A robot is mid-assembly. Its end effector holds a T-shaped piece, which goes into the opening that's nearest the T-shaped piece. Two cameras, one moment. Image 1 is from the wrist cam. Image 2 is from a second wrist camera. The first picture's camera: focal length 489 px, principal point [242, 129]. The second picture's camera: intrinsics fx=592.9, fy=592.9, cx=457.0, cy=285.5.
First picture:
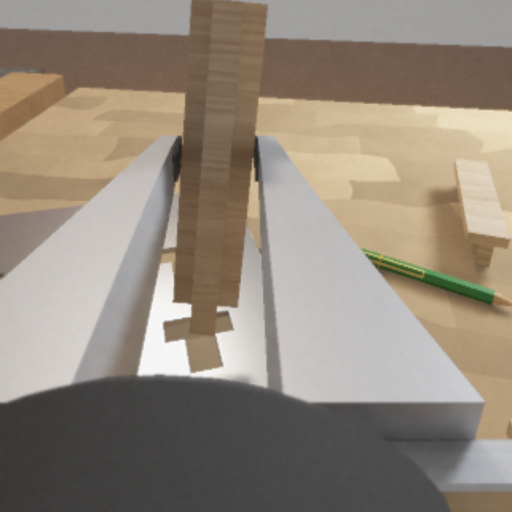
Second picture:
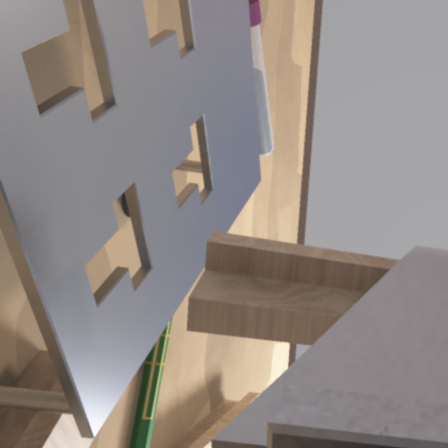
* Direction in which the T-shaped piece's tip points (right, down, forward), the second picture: [-0.96, -0.14, -0.23]
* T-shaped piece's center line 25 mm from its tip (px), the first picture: [209, 248]
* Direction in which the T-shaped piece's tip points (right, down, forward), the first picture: [-0.09, 0.97, 0.25]
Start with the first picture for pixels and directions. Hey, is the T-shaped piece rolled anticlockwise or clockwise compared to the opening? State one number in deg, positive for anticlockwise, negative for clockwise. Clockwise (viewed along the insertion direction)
-14
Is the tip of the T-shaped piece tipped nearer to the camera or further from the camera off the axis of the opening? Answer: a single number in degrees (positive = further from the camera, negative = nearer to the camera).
-9
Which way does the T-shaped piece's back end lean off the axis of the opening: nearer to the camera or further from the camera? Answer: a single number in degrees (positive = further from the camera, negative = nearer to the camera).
9
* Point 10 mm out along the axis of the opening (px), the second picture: [159, 260]
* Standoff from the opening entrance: 23.8 mm
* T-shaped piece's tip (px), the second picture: [199, 292]
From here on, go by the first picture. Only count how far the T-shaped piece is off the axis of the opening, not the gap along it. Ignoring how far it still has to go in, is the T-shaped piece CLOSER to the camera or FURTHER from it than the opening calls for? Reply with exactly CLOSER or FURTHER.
CLOSER
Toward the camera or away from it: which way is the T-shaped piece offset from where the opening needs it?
Toward
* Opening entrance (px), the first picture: [201, 341]
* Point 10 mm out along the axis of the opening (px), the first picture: [200, 321]
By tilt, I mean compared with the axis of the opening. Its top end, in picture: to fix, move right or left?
left
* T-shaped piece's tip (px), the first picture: [204, 312]
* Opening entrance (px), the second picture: [119, 254]
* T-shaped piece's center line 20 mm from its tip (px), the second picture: [284, 303]
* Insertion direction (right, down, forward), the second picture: [-0.99, -0.13, -0.05]
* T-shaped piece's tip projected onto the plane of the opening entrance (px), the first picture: [206, 362]
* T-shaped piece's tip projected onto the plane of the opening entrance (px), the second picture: [99, 279]
